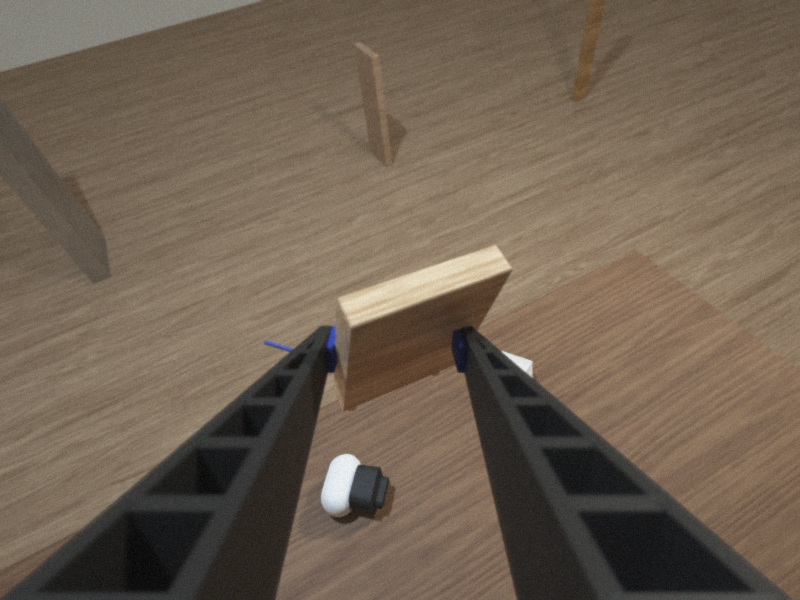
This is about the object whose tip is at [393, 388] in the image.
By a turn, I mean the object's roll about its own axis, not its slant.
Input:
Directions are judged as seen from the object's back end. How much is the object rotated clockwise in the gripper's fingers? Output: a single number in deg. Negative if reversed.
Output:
-26
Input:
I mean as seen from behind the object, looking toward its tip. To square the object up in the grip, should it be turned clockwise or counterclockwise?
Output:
clockwise
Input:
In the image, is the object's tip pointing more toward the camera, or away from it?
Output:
away
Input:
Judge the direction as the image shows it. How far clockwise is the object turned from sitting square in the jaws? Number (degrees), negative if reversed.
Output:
-26
